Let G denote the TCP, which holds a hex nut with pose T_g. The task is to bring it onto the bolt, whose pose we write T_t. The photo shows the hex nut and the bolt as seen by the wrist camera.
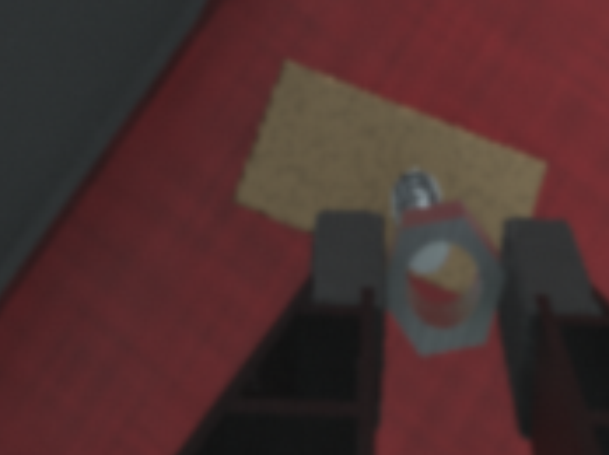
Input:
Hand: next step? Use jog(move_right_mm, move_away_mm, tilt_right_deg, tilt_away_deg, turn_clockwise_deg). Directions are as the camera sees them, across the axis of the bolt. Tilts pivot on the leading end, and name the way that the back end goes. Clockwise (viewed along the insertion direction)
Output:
jog(-2.1, 6.4, 2, 2, 0)
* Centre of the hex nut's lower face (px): [440, 262]
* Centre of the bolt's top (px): [424, 244]
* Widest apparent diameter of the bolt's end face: 60 px
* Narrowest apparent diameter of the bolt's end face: 53 px
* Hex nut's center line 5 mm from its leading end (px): [442, 275]
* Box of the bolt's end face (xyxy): [397, 214, 450, 274]
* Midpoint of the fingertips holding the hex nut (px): [440, 269]
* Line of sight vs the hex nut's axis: 19 degrees
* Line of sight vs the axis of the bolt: 20 degrees
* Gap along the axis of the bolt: 26 mm
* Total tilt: 3 degrees
